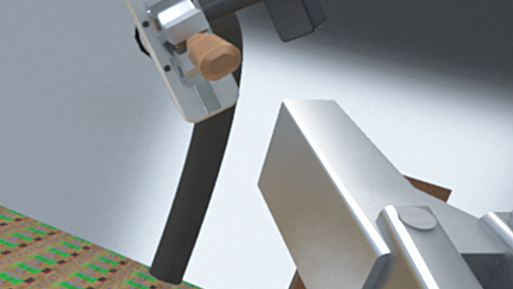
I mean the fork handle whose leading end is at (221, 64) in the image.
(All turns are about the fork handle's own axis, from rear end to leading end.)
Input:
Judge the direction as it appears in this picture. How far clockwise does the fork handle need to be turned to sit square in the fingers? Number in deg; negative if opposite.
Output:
6
